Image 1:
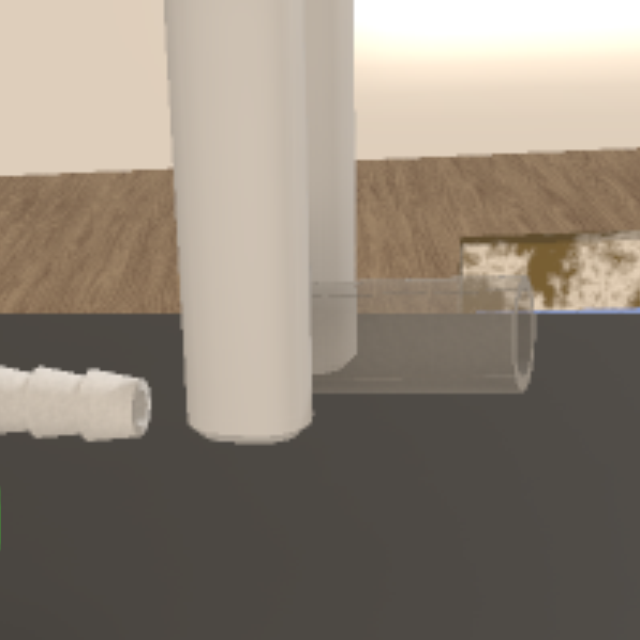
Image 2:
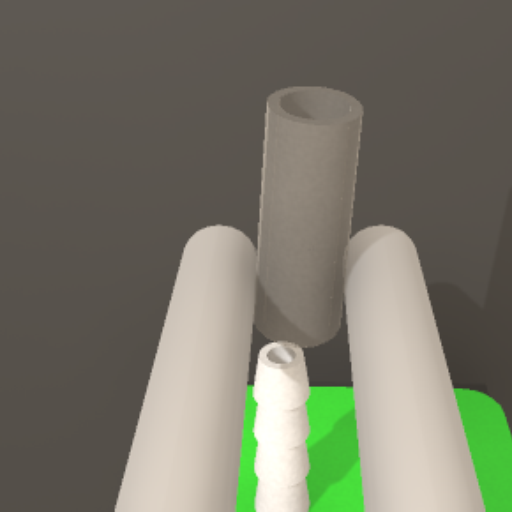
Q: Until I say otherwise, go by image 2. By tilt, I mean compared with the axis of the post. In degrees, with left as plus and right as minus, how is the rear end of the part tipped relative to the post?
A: -4°
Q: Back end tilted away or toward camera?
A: toward
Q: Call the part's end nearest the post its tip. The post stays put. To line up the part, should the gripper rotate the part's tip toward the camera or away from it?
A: Rotate the tip 5° toward the camera.
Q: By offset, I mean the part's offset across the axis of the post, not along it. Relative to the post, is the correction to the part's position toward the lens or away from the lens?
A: Away from the lens
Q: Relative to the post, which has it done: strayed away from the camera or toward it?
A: toward
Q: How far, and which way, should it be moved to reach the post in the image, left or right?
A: 2.5 mm left
